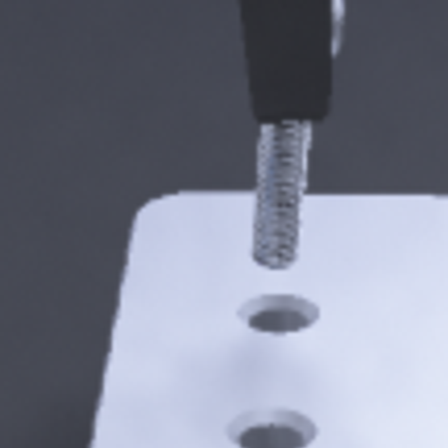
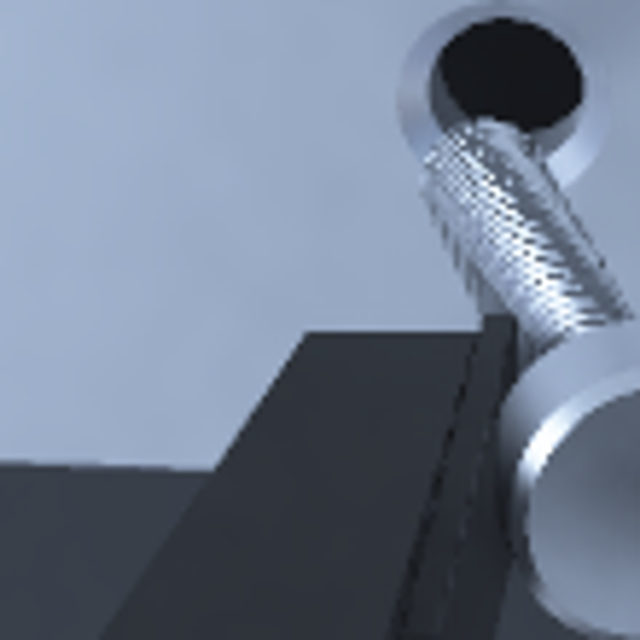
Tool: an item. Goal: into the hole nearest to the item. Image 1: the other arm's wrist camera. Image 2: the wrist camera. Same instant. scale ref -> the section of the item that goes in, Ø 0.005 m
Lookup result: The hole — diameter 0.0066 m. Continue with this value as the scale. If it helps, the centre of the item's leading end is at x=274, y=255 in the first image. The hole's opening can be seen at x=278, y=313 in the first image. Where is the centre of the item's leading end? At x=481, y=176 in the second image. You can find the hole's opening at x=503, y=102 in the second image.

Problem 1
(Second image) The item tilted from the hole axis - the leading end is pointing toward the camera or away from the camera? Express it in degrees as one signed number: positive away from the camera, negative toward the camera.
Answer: +8
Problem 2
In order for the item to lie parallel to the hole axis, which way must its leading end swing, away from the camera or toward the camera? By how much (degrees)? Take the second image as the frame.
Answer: toward, 8°
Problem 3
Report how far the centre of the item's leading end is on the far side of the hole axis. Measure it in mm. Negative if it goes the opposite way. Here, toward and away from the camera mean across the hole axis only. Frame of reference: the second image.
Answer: +0.5
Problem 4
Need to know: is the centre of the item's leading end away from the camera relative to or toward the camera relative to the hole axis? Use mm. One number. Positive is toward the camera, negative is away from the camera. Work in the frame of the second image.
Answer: -0.5
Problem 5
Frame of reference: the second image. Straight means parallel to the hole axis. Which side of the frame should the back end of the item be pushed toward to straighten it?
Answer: Left
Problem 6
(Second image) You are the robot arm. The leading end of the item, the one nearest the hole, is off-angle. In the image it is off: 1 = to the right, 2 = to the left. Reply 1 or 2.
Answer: 2
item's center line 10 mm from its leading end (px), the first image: x=280, y=185
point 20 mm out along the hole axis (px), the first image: x=279, y=142
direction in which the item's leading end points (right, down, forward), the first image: [-0.05, 0.77, 0.64]
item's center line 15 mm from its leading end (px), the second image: x=550, y=306
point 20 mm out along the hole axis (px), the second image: x=441, y=302
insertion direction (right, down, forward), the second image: [0.01, -0.27, 0.96]
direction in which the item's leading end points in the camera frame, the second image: [-0.27, -0.20, 0.94]
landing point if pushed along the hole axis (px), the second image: x=501, y=113
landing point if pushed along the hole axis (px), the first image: x=274, y=312
